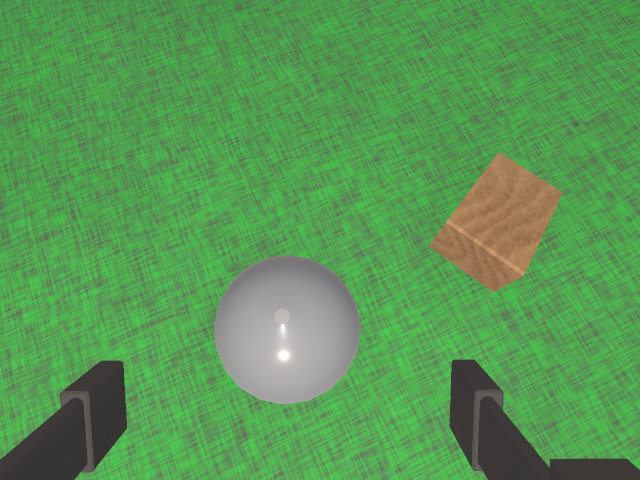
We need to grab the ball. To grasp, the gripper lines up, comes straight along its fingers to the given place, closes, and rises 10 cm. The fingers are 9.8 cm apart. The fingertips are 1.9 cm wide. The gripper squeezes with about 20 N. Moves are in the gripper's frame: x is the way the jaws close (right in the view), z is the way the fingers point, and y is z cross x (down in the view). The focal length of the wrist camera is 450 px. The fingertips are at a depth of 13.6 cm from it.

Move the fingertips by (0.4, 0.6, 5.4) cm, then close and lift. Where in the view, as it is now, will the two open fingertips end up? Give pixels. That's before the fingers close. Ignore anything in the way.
(190, 349) and (421, 348)

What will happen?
It's held firmly, and lifts cleanly.
